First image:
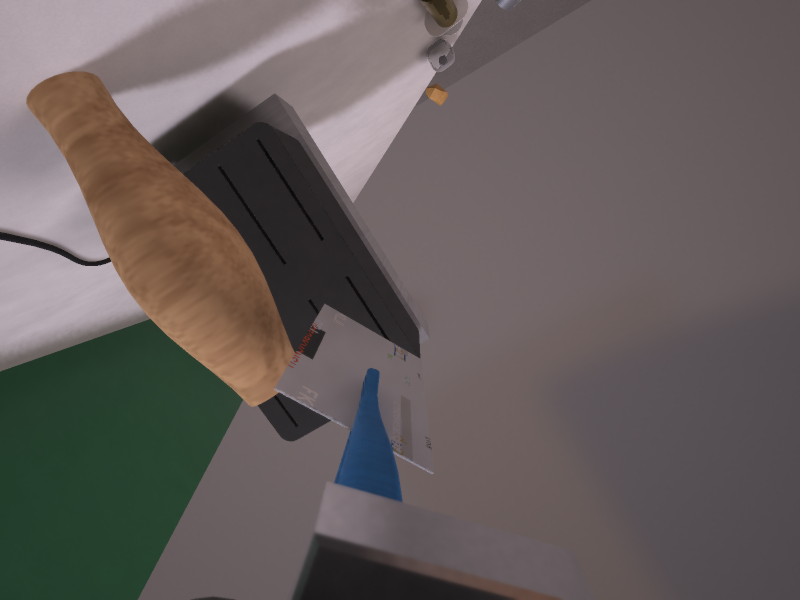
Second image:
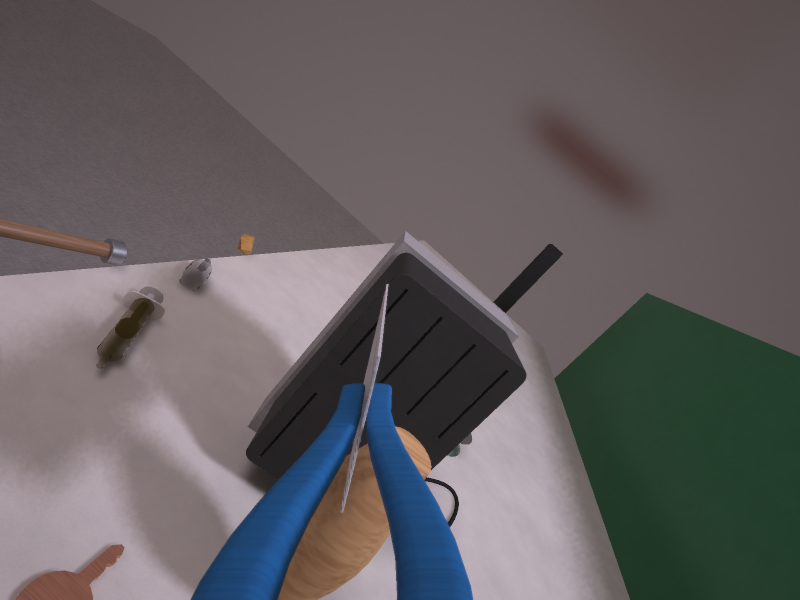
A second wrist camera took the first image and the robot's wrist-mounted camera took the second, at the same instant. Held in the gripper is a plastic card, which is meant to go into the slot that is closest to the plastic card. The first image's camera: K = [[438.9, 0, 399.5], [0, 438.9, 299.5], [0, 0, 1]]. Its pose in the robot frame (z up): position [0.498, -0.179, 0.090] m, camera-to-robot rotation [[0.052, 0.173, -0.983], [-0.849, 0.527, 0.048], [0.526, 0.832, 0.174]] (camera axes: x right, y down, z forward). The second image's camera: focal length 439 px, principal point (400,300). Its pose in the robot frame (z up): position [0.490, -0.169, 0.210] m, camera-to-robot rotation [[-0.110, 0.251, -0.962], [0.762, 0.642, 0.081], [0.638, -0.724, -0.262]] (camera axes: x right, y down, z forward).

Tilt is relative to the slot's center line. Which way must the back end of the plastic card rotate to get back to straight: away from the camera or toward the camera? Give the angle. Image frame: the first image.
Toward the camera, 2°

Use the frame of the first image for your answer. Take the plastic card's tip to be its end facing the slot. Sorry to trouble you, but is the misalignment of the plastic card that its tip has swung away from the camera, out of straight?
No
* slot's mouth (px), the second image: (372,328)
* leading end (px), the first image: (373,332)
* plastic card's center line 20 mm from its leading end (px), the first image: (370,348)
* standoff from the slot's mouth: 10.6 mm
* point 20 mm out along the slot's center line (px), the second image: (368,345)

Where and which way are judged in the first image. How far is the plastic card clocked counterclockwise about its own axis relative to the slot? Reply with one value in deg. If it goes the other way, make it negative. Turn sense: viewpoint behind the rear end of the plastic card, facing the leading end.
26

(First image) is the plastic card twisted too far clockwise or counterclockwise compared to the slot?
counterclockwise

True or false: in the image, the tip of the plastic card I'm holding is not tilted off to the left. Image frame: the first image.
False

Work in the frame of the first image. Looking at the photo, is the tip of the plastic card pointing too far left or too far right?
It's pointing too far left.
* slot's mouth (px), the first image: (376,321)

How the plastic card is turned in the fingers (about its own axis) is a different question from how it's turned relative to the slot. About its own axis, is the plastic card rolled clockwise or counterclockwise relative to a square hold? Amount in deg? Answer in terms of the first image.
clockwise, 13 deg
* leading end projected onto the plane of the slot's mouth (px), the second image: (377,328)
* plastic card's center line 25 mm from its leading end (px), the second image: (372,357)

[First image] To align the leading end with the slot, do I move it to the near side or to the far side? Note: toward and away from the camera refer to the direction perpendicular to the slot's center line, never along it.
near side

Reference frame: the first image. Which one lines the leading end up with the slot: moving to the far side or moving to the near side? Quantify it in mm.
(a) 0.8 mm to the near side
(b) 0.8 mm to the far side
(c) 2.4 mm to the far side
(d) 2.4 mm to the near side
d
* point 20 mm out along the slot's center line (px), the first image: (372,333)
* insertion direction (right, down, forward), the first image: [0.03, -0.22, 0.97]
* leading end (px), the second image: (375,336)
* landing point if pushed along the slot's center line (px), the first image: (375,326)
